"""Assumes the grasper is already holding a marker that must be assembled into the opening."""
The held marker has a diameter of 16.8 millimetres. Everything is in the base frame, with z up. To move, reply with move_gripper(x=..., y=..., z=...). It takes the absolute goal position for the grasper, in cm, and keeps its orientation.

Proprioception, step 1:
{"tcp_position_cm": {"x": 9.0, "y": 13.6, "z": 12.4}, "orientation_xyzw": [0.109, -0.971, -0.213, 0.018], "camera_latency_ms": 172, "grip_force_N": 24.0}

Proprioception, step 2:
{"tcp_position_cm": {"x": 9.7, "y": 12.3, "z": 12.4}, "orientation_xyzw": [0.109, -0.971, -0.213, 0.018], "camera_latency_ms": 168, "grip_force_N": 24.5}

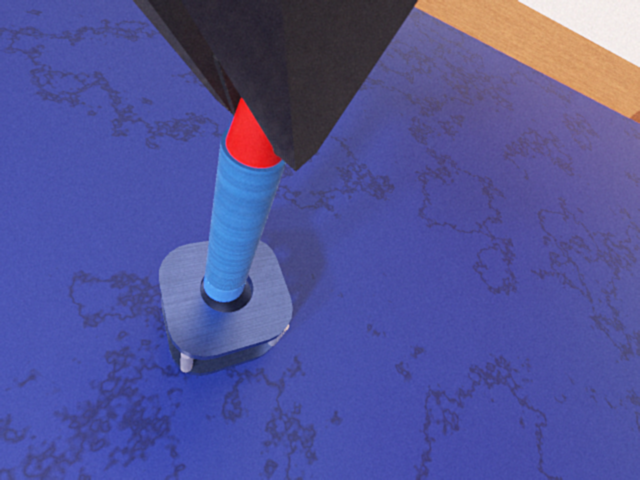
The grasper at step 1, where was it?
{"x": 9.0, "y": 13.6, "z": 12.4}
